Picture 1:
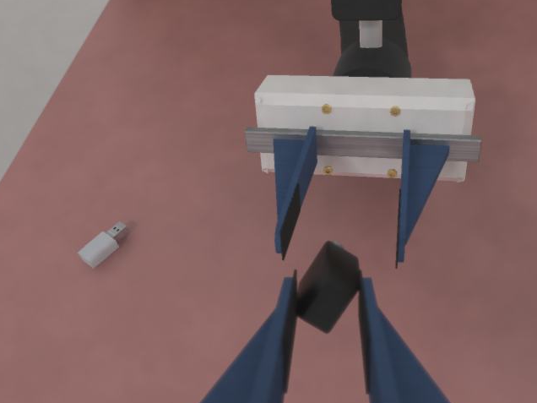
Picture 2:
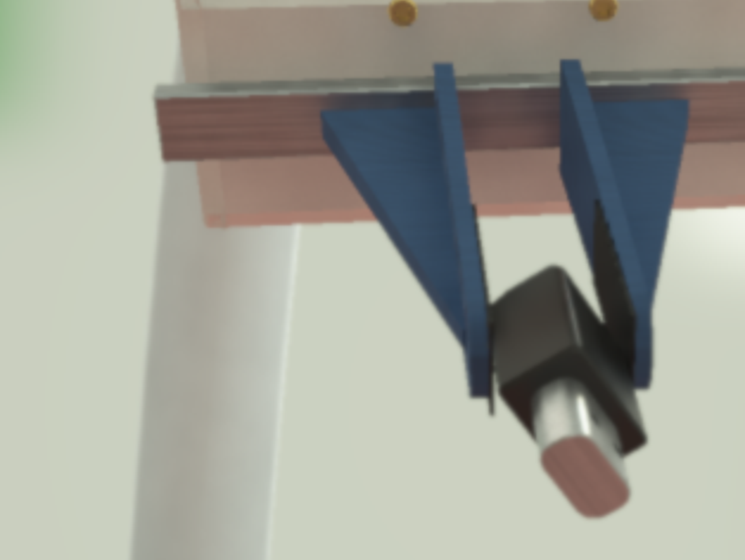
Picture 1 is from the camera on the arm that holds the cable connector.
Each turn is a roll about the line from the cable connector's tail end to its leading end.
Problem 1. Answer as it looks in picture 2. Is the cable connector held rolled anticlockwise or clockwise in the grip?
anticlockwise

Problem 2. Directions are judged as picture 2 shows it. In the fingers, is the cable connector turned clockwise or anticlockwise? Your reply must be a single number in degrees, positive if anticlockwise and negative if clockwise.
32

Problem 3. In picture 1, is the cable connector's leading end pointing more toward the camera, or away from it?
away

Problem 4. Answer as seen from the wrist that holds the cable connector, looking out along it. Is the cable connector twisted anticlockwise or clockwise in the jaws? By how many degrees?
32 degrees clockwise
